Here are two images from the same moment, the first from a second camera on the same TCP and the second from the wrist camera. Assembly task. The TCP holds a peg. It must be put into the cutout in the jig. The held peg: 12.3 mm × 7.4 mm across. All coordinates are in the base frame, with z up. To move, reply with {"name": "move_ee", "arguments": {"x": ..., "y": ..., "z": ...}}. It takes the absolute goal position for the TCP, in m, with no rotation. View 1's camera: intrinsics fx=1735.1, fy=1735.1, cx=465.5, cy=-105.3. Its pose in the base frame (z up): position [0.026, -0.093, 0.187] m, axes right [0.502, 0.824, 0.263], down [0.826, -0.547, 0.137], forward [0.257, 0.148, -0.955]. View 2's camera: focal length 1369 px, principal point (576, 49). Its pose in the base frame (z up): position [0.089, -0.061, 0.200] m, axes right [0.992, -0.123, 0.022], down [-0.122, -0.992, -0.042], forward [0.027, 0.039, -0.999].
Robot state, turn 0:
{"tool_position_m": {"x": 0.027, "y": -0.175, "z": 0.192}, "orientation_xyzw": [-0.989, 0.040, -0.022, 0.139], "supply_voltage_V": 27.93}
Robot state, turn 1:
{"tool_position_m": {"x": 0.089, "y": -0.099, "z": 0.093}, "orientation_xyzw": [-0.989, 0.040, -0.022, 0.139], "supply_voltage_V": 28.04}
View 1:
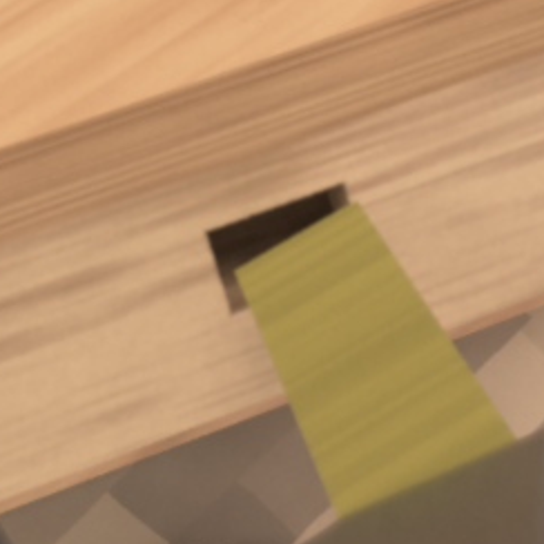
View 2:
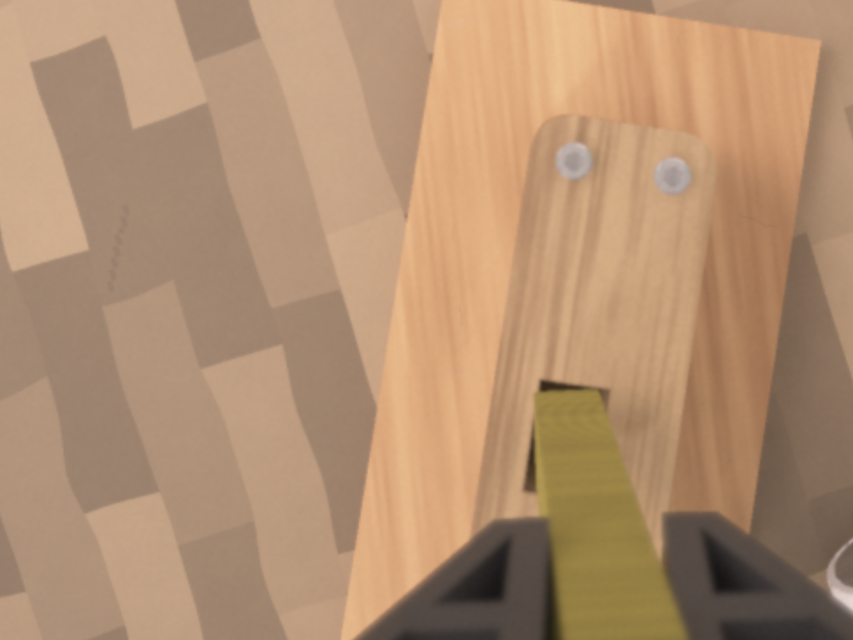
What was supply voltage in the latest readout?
28.04 V
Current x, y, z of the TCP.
{"x": 0.089, "y": -0.099, "z": 0.093}
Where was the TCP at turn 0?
{"x": 0.027, "y": -0.175, "z": 0.192}
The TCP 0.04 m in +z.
{"name": "move_ee", "arguments": {"x": 0.089, "y": -0.099, "z": 0.133}}
